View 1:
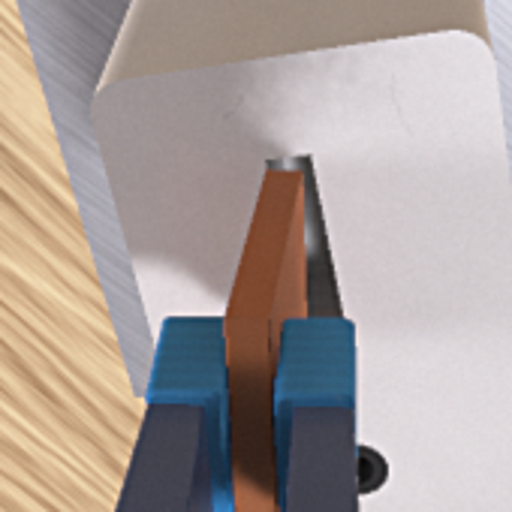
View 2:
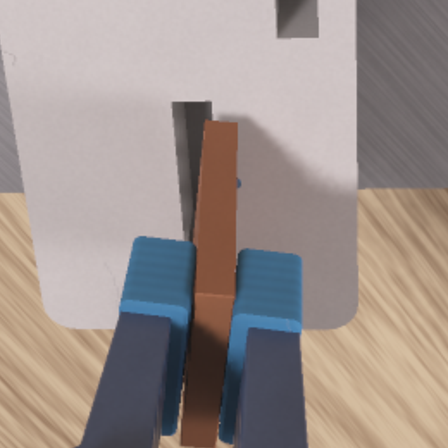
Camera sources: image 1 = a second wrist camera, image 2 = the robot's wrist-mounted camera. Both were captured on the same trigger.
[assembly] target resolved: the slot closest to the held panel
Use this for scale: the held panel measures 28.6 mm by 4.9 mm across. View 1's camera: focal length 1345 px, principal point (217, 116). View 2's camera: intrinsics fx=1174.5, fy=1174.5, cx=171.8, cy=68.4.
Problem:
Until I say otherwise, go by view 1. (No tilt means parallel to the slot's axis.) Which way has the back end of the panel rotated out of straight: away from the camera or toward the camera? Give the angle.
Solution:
Toward the camera, 4°
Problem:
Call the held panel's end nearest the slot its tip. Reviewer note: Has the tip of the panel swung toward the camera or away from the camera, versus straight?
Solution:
The tip has swung 4° away from the camera.
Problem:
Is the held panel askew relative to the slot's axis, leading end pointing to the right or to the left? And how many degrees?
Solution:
Right, 3°
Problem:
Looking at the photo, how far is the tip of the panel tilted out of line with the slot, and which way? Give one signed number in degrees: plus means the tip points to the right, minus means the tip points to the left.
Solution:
3°
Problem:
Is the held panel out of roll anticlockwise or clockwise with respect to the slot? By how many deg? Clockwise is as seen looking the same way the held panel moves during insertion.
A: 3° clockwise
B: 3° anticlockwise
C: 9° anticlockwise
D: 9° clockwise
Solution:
D
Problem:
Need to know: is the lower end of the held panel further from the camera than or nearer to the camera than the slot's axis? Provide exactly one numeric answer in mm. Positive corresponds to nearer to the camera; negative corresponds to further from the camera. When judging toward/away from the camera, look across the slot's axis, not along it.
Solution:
-0.5
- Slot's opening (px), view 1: (307, 249)
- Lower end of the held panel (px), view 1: (287, 263)
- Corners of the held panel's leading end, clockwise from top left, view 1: (266, 168), (303, 169), (307, 353), (272, 351)
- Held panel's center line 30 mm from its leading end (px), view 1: (259, 390)
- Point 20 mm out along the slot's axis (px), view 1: (301, 337)
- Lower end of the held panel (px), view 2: (213, 194)
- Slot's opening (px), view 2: (198, 183)
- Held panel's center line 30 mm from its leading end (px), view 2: (207, 334)
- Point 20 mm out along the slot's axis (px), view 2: (186, 259)
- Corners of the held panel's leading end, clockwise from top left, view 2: (204, 119), (237, 121), (221, 264), (191, 261)
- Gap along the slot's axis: 3.1 mm
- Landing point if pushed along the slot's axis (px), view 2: (214, 183)
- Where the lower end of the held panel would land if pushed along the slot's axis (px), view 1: (288, 251)
